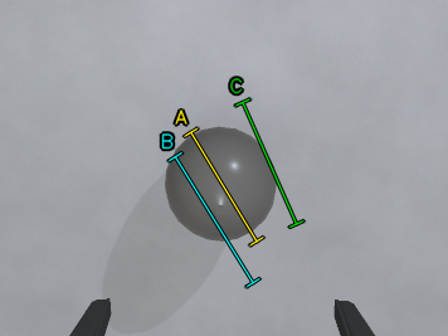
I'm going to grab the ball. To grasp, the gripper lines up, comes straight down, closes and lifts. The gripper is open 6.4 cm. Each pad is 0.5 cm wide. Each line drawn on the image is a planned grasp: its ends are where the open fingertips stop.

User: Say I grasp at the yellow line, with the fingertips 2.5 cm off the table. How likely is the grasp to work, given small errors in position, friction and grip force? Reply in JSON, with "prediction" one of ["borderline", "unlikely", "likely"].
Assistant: {"prediction": "likely"}
